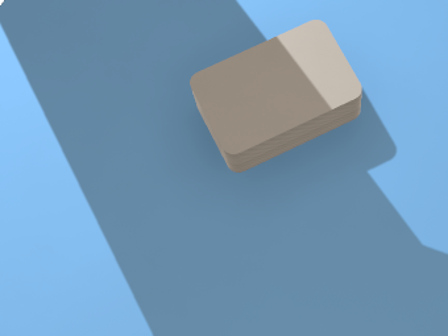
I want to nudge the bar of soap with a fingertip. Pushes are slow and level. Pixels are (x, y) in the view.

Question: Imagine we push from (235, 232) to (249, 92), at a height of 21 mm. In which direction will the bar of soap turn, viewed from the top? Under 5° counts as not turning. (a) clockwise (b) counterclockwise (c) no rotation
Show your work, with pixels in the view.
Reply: In the view, it goes mostly up.
The center of mass is at (277, 96). Projected to the push's height, it's at (276, 90).
The push's line passes left of the center of mass.
Pushing up, left of the center of mass, turns it clockwise.
Answer: a
